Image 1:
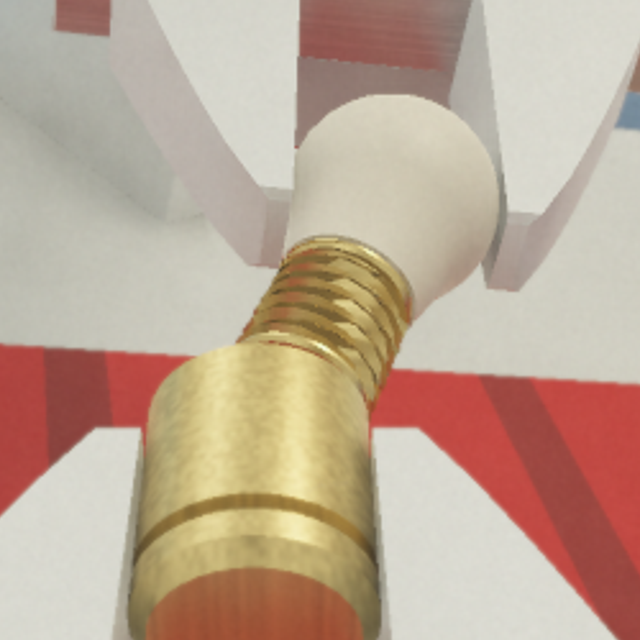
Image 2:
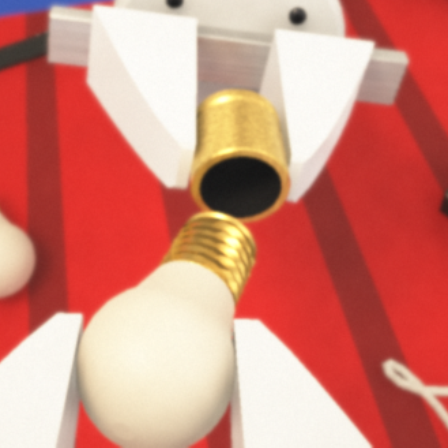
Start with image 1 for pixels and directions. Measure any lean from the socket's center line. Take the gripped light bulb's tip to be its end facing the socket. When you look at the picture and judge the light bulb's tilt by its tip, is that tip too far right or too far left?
The tip is too far left.
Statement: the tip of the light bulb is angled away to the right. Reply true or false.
false
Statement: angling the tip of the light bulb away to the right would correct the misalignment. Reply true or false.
true
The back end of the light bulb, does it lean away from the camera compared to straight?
No
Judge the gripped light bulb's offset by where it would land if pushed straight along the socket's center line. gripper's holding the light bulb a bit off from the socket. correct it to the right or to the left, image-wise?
to the left
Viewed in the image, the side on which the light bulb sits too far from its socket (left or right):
Right
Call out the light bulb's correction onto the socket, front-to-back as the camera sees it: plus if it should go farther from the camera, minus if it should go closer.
-6.8 mm
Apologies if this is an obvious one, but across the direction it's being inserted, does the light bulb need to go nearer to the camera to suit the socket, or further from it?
nearer
